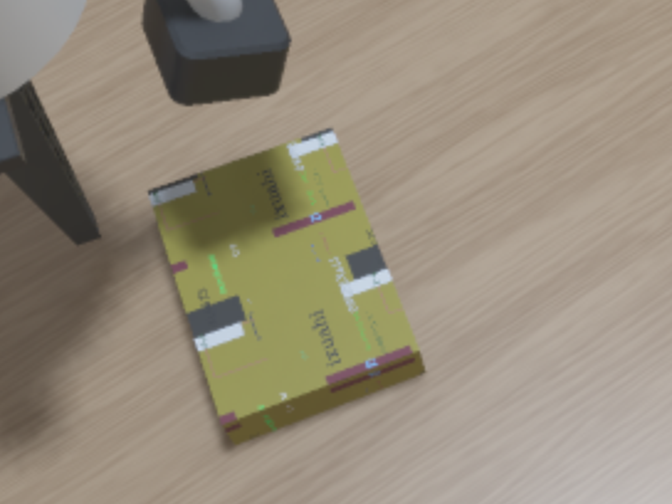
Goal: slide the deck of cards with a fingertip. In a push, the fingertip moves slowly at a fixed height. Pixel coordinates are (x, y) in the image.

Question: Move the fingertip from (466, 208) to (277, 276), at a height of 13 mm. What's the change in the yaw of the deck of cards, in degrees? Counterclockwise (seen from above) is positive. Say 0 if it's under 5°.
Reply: 0
